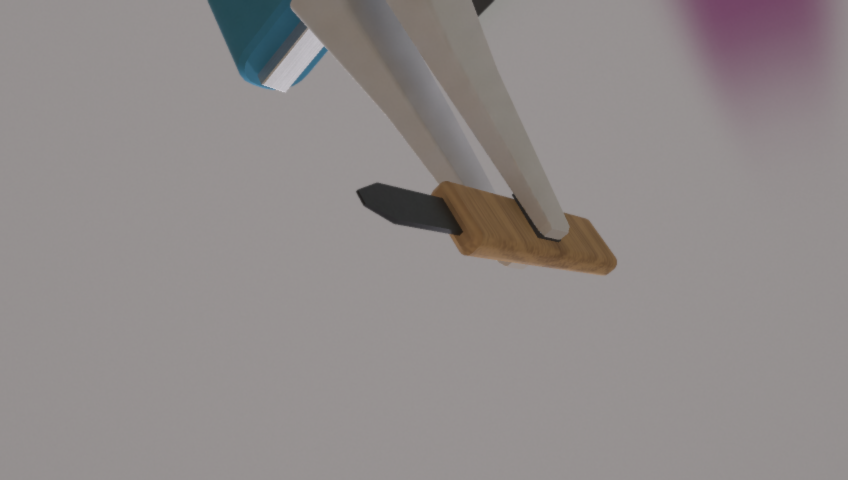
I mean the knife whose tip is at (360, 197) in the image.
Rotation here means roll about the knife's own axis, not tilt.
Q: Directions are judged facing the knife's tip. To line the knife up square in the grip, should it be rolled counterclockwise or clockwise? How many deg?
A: clockwise, 2 degrees
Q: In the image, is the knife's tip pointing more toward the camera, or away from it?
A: toward
